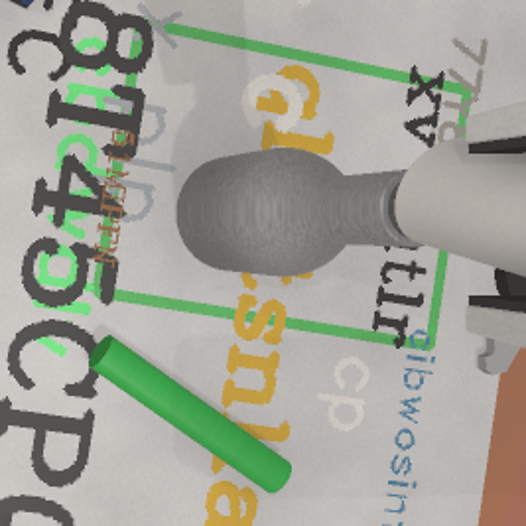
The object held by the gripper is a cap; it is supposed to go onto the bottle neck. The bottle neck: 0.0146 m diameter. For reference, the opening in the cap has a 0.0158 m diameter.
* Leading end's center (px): [445, 192]
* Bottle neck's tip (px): [417, 207]
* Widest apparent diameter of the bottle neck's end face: 79 px
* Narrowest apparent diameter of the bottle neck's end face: 71 px
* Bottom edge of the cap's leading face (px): [431, 244]
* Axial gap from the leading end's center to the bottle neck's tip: 7 mm
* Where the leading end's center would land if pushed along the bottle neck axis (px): [406, 194]
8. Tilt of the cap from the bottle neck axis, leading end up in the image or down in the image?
Up
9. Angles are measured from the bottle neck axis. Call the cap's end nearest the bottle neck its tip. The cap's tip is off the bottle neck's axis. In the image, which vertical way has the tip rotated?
Up
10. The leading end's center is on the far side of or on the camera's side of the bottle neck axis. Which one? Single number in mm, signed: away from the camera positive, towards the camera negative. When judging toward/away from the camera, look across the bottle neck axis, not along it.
-2
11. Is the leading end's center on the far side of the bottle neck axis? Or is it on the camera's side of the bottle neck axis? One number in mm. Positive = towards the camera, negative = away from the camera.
2
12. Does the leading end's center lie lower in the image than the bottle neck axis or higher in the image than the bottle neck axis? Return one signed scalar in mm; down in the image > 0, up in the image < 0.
-3
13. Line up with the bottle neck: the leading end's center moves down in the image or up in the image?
Down
